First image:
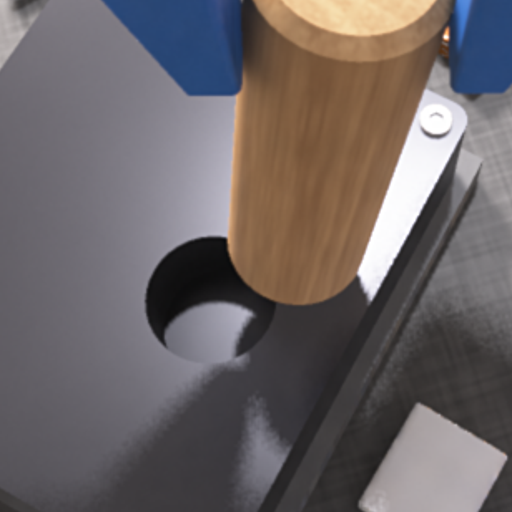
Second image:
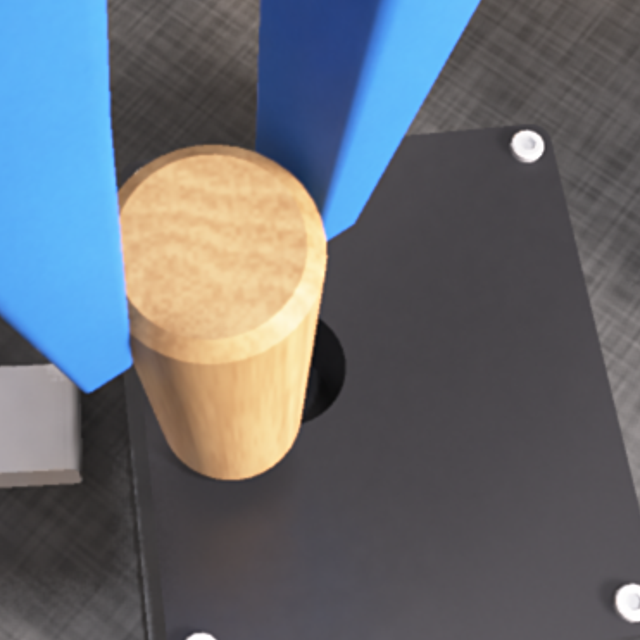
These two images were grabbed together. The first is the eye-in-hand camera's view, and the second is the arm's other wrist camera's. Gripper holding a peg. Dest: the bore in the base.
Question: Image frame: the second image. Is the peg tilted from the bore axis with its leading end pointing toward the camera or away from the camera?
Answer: away
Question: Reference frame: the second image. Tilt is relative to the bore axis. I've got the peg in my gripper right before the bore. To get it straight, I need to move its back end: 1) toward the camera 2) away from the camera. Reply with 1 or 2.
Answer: 2
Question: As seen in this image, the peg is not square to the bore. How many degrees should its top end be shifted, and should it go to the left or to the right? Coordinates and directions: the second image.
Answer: 2 degrees, to the right
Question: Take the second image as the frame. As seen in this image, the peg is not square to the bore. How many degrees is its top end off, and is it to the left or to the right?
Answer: 2 degrees, to the left
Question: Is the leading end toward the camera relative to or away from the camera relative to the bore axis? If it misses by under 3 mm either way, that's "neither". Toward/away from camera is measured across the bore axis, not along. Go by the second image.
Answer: toward
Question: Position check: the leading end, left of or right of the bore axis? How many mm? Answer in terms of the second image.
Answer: left, 7.8 mm
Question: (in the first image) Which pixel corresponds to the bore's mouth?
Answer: (210, 298)
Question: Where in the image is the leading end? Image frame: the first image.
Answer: (296, 243)
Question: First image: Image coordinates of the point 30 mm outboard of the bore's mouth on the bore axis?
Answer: (189, 252)
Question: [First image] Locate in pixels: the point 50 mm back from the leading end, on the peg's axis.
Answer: (324, 107)
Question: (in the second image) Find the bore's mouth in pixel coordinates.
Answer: (281, 365)
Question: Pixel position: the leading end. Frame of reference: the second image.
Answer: (230, 412)
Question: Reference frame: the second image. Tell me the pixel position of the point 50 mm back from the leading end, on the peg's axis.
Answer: (221, 334)
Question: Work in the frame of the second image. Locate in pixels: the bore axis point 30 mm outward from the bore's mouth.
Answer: (293, 296)
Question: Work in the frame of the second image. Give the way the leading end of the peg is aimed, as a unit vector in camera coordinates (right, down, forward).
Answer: [0.04, 0.21, 0.98]
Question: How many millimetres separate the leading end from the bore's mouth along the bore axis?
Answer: 14.3 mm
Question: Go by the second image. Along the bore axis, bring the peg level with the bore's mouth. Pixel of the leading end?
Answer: (228, 438)
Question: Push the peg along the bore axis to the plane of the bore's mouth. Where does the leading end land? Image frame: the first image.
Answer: (300, 265)
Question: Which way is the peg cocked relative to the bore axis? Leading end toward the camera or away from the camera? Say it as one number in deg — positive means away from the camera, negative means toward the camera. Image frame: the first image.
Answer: -3
